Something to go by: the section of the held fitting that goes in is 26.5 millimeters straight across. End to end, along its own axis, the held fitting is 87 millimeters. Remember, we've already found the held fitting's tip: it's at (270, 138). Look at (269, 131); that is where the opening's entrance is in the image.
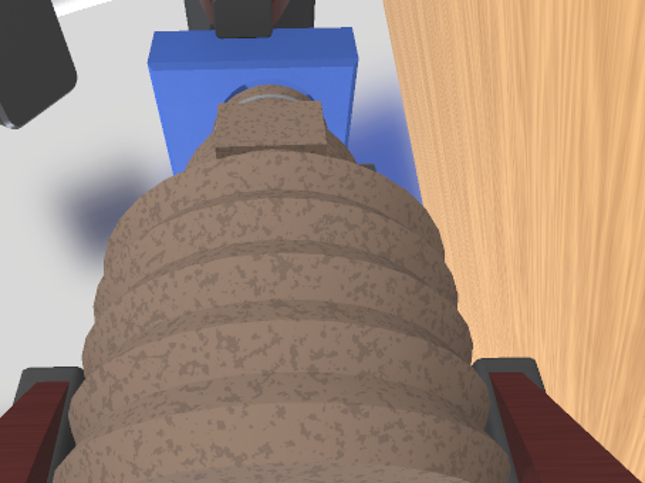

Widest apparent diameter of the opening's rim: 107 px
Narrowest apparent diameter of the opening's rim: 96 px
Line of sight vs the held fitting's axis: 33.4°
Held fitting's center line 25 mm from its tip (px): (272, 212)
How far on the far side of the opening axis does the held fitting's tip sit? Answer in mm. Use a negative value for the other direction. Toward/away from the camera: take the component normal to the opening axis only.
-9.7
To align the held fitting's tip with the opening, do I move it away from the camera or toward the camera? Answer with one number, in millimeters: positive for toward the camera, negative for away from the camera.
-9.7
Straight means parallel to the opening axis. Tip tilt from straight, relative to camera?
1.6° away from the camera.
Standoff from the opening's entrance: 17.1 mm
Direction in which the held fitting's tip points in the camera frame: [-0.03, -0.83, 0.56]
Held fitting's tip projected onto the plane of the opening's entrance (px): (269, 96)
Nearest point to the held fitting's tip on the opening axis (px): (270, 173)
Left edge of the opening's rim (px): (216, 132)
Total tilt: 1.7°
